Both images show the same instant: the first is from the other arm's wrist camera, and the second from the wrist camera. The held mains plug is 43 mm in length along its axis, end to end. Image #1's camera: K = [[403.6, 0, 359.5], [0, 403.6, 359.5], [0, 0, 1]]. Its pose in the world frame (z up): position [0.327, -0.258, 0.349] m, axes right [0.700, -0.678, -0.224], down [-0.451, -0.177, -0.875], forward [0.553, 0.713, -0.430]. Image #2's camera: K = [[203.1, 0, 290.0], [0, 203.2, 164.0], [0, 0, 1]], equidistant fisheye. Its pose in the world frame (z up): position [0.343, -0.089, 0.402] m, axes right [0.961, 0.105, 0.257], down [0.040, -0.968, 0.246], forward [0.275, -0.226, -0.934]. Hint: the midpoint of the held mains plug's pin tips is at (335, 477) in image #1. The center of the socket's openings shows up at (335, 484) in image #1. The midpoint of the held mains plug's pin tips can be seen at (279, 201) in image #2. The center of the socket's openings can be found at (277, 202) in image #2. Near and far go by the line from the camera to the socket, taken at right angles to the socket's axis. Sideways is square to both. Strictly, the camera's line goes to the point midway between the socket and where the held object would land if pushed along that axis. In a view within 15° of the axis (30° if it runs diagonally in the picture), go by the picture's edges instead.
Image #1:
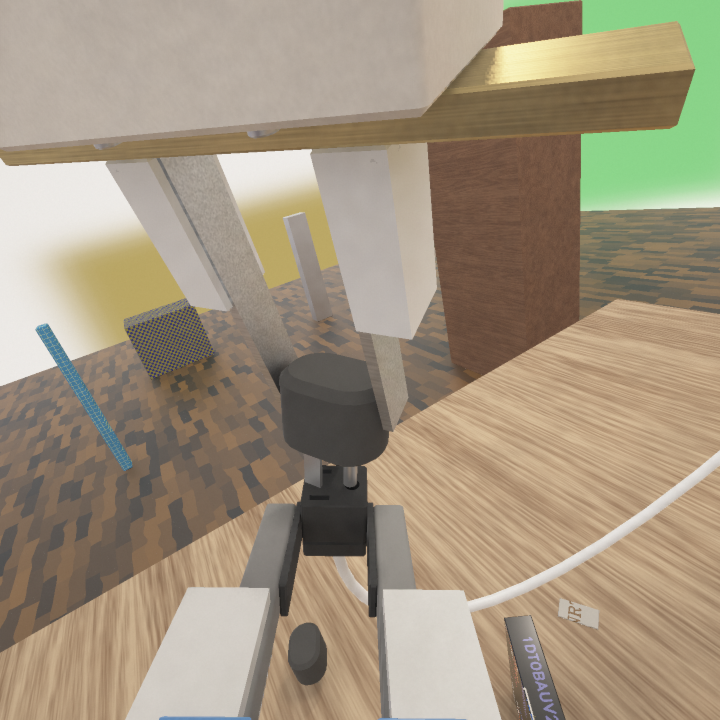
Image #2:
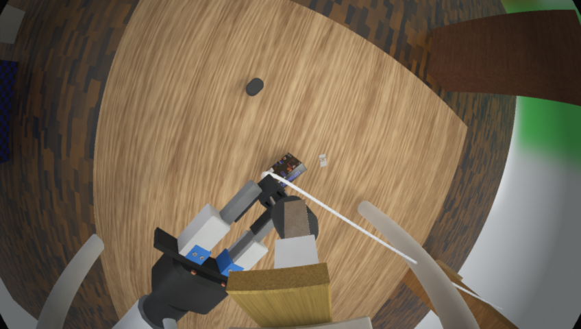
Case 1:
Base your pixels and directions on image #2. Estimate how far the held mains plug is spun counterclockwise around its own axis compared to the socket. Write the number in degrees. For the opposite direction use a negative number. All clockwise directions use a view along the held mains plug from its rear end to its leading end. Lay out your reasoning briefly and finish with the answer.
Across its leading end, its midline runs from (271, 204) to (287, 198)
Matched to the socket, that would run from (273, 206) to (285, 195)
So it's rolled about 26° clockwise
=> -26

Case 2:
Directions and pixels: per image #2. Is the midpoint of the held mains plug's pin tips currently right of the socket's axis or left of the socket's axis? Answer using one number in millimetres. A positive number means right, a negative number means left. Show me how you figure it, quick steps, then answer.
Leading end at (279, 201), socket at (277, 202)
Gap along the axis ≈ 0.9 mm
Pushed straight in, it lands at (279, 200)
Its miss has a component of 2.5 px right
Scale that way ≈ 1.2 px/mm
Offset = 2.5 / 1.2 = 2.1 mm
=> 2.1
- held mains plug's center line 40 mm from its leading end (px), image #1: (335, 379)
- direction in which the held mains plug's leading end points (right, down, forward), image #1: [-0.03, 0.90, 0.44]
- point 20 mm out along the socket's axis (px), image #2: (286, 217)
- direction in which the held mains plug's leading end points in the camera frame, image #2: [-0.41, -0.41, 0.81]
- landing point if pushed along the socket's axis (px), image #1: (335, 479)
